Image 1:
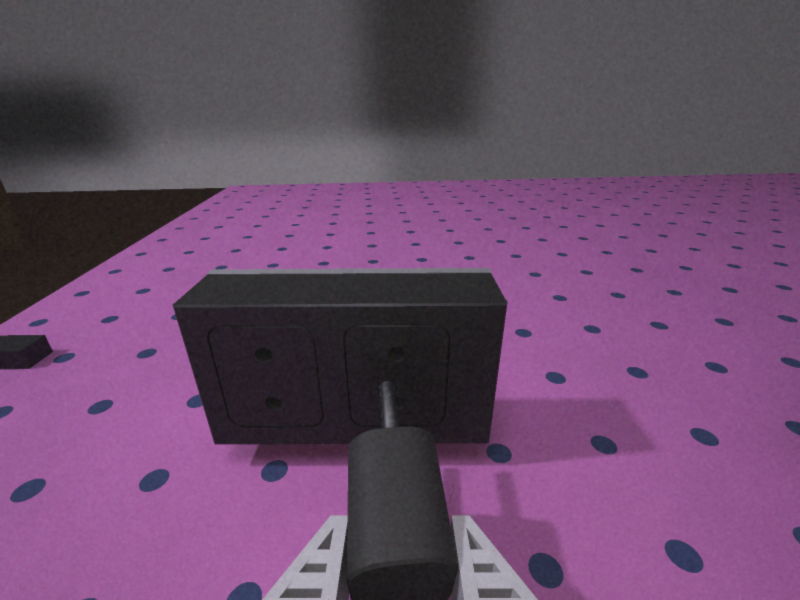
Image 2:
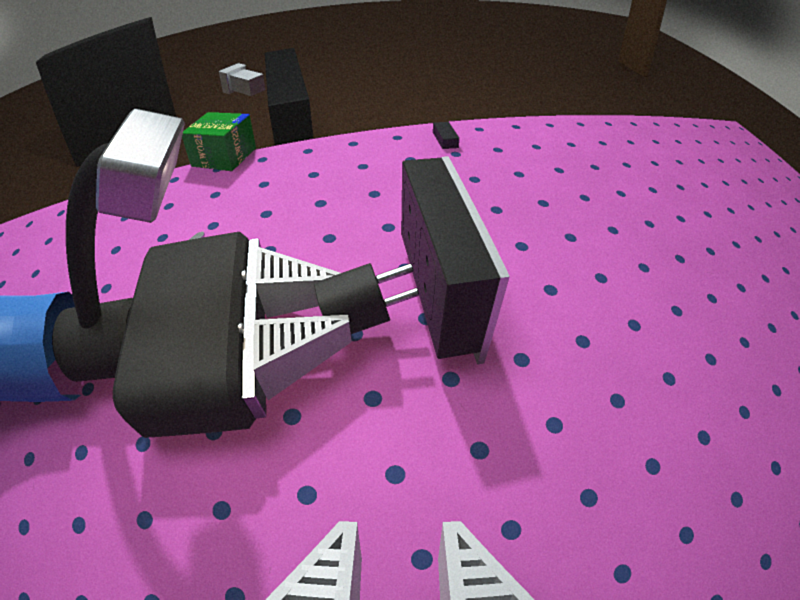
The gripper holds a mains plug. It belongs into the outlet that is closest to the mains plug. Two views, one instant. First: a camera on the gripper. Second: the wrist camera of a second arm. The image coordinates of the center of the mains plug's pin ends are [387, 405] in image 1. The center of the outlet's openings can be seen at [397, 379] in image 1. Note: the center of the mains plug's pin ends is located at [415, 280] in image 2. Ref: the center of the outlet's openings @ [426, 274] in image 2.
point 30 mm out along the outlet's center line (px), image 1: [396, 456]
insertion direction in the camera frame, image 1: [0.00, -0.45, 0.89]
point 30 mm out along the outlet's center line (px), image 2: [365, 282]
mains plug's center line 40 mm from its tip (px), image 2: [340, 306]
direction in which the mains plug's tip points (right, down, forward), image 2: [0.94, -0.33, 0.04]
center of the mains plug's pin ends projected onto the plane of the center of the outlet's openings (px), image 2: [424, 278]
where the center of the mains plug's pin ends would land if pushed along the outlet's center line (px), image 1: [387, 395]
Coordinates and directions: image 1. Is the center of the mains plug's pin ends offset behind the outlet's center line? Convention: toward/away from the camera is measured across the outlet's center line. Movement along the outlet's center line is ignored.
yes
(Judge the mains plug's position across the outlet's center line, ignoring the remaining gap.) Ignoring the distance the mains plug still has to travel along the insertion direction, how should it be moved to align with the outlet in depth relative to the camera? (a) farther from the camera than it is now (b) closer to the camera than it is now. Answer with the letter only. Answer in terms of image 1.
b
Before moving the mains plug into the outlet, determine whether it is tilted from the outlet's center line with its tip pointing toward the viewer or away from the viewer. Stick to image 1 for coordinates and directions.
toward
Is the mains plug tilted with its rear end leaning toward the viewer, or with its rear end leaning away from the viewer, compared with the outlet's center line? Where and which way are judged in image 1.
away
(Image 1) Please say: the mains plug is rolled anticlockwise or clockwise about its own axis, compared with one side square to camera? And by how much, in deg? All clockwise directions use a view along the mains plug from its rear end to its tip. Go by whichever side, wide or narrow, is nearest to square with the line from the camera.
clockwise, 2°
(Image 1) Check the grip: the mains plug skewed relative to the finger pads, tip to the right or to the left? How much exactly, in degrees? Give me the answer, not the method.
left, 5°
